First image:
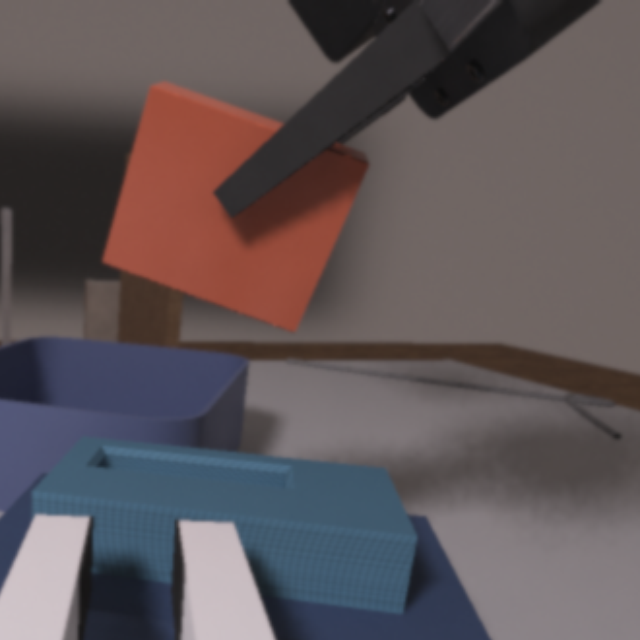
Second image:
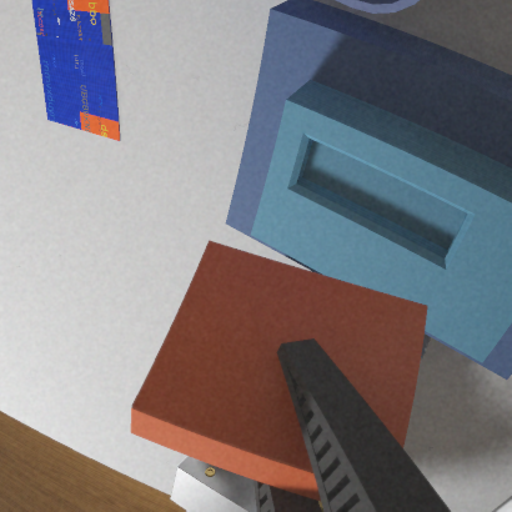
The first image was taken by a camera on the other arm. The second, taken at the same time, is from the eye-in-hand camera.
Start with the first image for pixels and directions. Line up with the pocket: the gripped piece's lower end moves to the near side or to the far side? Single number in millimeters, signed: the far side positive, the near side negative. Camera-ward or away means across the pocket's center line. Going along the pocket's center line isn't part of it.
-1.3
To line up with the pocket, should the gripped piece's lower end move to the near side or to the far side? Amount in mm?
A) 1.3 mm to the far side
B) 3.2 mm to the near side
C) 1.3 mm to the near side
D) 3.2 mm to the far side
C
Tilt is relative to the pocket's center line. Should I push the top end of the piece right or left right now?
Left
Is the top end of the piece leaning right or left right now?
Right
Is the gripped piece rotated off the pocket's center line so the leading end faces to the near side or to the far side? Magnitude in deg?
far side, 14.1°
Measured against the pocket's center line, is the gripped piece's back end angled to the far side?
no
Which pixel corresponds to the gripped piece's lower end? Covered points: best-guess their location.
(202, 289)
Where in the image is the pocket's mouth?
(191, 465)
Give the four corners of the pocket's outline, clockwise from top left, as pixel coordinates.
(106, 448), (285, 467), (286, 485), (93, 464)
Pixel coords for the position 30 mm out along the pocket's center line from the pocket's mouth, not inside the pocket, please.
(199, 366)
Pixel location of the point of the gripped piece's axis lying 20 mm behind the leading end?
(226, 219)
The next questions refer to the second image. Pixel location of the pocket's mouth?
(377, 201)
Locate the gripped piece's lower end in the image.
(311, 292)
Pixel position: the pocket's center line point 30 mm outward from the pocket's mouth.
(345, 252)
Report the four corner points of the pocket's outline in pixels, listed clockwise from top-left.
(307, 140), (466, 216), (443, 262), (294, 186)
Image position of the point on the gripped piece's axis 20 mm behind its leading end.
(290, 364)
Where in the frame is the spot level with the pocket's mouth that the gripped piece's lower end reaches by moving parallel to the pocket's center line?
(374, 196)
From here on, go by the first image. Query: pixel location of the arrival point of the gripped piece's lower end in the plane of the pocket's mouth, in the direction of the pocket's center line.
(187, 464)
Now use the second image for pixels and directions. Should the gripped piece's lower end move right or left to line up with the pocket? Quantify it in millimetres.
right, 1.5 mm
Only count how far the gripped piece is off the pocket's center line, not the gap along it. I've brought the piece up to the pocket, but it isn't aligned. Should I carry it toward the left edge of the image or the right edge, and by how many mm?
The right edge, 1.5 mm
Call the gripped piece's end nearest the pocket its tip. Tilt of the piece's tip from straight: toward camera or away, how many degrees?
Toward, 10.4°
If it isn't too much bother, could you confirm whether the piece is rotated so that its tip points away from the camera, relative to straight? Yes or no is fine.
No
